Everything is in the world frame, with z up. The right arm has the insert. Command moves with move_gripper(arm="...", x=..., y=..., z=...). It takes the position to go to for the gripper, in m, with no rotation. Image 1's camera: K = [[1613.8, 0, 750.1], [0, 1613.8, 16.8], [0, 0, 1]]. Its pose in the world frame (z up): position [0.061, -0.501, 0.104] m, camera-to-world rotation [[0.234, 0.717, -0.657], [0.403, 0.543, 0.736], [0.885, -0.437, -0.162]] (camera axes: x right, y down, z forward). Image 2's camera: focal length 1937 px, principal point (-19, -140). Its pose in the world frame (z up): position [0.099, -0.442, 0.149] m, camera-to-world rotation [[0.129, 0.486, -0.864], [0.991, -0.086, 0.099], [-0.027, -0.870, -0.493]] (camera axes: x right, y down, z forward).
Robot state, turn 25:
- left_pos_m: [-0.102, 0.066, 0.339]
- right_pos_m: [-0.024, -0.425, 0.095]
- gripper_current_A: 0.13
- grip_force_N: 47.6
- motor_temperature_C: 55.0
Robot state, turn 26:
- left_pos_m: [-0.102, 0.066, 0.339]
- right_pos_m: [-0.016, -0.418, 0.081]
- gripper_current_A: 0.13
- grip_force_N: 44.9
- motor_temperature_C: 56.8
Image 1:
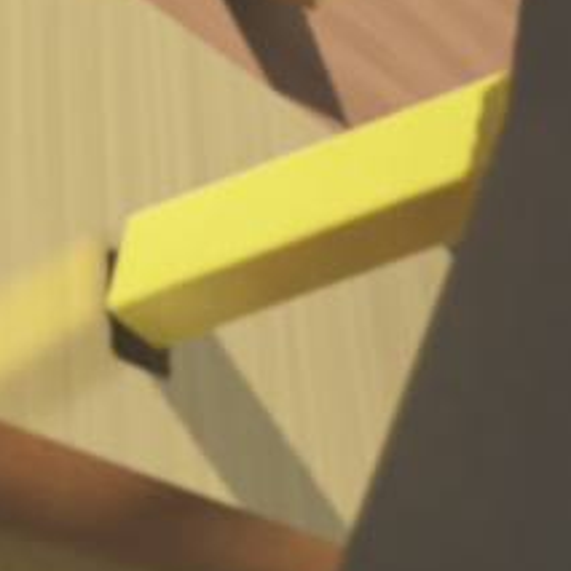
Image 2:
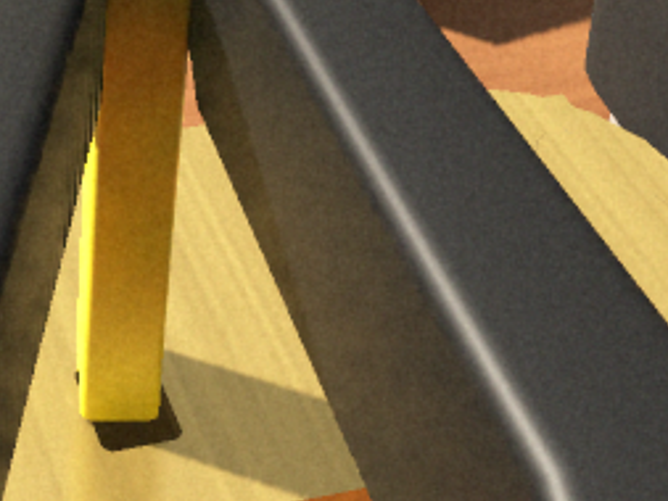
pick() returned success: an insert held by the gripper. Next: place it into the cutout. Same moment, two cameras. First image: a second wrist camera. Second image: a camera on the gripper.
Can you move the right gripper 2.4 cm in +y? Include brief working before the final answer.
Now at [-0.016, -0.418, 0.081]
Move by [0.000, 0.024, 0.000]
x: -0.016 + 0.000 = -0.016
y: -0.418 + 0.024 = -0.394
z: 0.081 + 0.000 = 0.081
So: move_gripper(arm="right", x=-0.016, y=-0.394, z=0.081)

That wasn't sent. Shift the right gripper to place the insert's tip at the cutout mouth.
move_gripper(arm="right", x=-0.014, y=-0.418, z=0.080)
